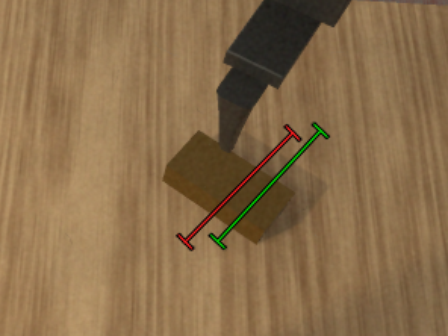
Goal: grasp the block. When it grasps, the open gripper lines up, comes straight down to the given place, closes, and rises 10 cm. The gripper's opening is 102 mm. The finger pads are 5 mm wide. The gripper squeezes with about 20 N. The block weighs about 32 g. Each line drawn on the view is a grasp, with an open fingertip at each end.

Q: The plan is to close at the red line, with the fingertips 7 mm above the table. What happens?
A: It's held firmly, and lifts cleanly.
